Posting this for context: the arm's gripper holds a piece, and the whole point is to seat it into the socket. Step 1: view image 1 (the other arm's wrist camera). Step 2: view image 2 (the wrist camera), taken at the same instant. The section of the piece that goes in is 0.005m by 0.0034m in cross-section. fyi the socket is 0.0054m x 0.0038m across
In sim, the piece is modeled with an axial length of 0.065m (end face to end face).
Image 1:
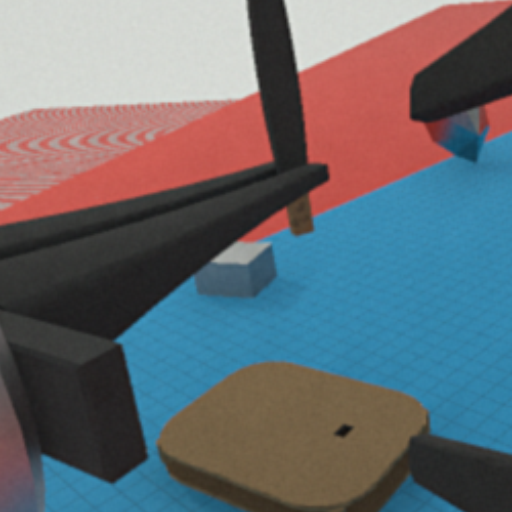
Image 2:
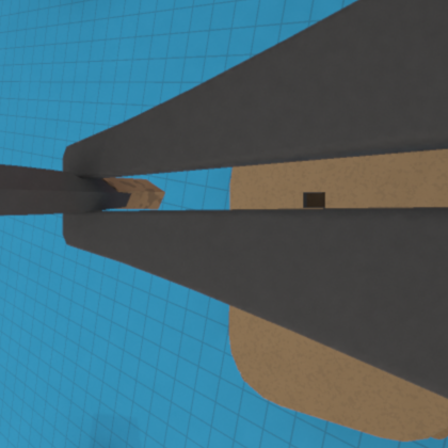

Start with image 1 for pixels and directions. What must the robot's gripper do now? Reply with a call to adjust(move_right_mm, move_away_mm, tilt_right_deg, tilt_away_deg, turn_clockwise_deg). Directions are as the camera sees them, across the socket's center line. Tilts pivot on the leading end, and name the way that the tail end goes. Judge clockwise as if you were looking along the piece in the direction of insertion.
adjust(2.8, 3.0, 0, 0, -29)
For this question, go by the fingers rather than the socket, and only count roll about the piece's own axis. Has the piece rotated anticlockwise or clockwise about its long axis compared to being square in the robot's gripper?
clockwise
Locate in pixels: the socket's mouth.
(343, 430)
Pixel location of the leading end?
(302, 232)
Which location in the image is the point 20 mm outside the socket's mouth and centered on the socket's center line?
(334, 371)
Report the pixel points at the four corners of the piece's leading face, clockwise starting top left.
(290, 233), (309, 227), (314, 231), (296, 237)
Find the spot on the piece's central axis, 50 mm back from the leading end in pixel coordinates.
(268, 18)
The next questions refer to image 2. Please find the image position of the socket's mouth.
(313, 199)
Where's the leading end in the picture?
(153, 194)
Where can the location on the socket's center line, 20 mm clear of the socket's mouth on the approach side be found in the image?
(268, 198)
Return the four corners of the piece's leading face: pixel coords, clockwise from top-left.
(147, 179), (166, 192), (158, 209), (140, 195)
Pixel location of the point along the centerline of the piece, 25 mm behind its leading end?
(39, 190)
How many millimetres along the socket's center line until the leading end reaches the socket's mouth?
62.8 mm
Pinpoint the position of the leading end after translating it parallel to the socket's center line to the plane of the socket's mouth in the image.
(330, 200)
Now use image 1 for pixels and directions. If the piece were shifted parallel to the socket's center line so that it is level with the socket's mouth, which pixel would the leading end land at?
(335, 438)
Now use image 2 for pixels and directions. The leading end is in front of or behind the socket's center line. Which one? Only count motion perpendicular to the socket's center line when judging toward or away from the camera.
in front
